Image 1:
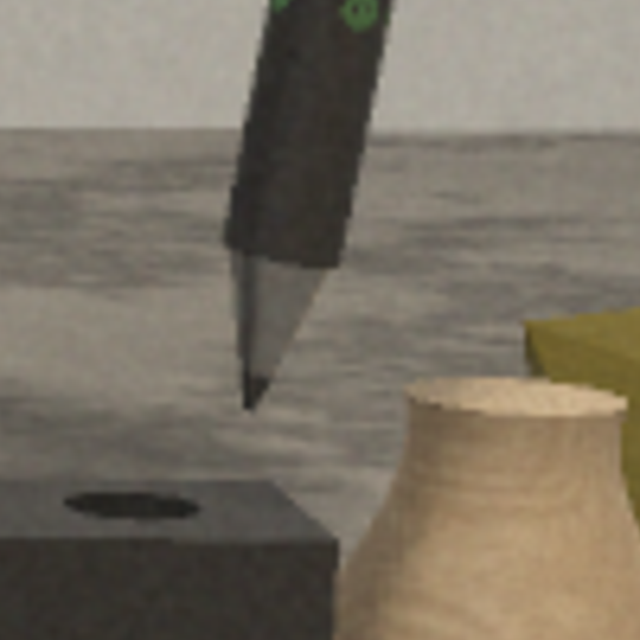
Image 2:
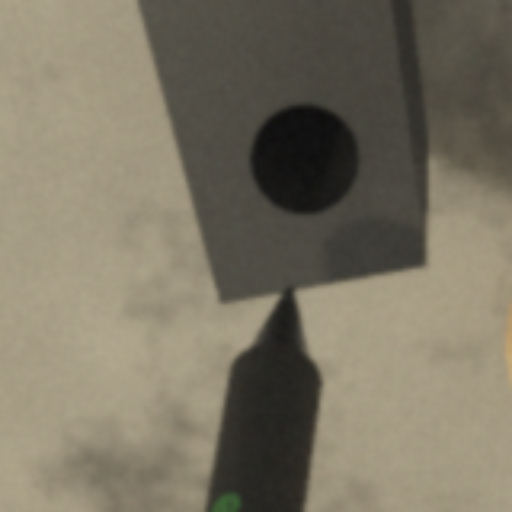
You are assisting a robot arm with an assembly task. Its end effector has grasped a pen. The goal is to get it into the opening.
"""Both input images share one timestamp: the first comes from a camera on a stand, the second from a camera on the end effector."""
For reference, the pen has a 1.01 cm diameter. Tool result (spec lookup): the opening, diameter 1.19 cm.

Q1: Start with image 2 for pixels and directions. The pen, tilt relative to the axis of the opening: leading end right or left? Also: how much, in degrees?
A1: right, 2°
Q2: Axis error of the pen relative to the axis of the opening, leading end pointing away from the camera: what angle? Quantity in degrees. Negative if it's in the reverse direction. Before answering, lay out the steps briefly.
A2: Leading end at [289, 289]
30 mm back along its center line: [256, 500]
If it were straight, that would be at [272, 468]
The difference has a component of 35.5 px away from the camera
At about 8.07 px/mm, that's 35.5 / 8.07 = 4.4 mm
Its tail end leans asin(4.4 / 30) = 8° that way, so its leading end points toward the camera
Answer: -8
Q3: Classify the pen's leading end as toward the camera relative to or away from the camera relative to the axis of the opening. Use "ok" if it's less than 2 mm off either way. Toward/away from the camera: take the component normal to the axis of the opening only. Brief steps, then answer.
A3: Image 2: leading end at [289, 289], opening at [304, 161]
Image 1: leading end at [249, 410], opening at [133, 505]
Let g be the gap along the axis, d the offset away from image 2's camera, and s the offset to the right in image 2
s ≈ -0.2 mm
In image 2 it looks 12.5 mm out along the axis: 0.47 g + 0.88 d = 12.5
In image 1 it looks 8.4 mm out along the axis: 0.98 g - 0.02 d + 0.19 s = 8.4
Solving: g = 8.8 mm, d = 9.5 mm
Answer: away
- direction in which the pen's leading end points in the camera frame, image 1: [-0.19, 0.97, 0.16]
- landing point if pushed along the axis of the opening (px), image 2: [294, 244]
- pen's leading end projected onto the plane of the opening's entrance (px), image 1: [244, 514]
